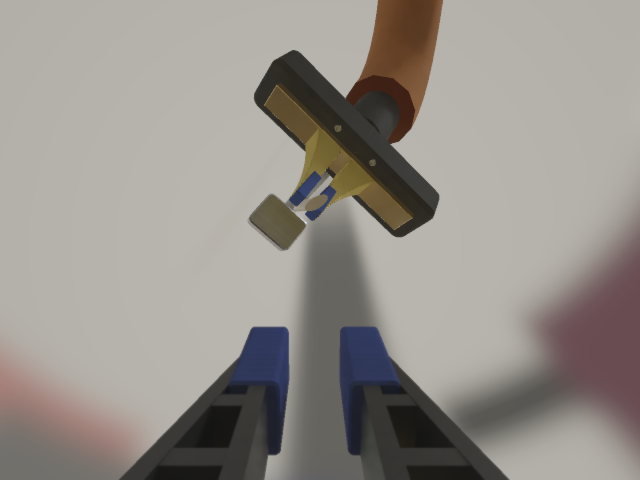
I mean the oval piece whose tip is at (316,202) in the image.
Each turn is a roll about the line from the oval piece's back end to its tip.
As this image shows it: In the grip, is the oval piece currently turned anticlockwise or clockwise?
Clockwise
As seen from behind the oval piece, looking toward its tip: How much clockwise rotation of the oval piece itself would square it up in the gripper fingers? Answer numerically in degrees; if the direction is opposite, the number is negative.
17
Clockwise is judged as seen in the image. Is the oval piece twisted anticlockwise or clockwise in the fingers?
Clockwise
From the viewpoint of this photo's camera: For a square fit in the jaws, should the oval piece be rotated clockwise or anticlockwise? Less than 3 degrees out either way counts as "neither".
Anticlockwise
